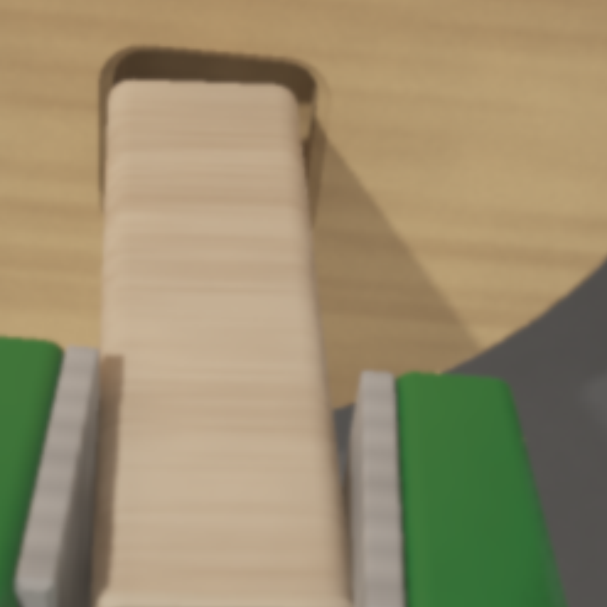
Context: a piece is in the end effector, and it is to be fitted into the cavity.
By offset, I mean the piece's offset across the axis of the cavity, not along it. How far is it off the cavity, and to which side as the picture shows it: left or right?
1.0 mm to the left

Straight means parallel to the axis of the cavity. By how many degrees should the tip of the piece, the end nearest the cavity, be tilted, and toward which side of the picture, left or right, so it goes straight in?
5.4° to the right

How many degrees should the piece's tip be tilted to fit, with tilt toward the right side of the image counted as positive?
5.4°

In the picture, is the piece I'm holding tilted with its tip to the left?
Yes
